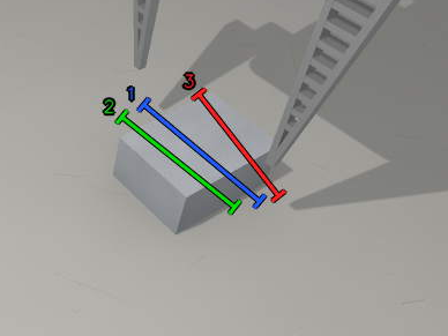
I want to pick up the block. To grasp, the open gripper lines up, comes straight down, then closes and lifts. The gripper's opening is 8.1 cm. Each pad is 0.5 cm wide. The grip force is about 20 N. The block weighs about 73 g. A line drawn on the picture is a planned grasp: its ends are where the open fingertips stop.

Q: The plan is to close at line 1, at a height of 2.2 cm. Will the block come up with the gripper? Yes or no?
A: Yes
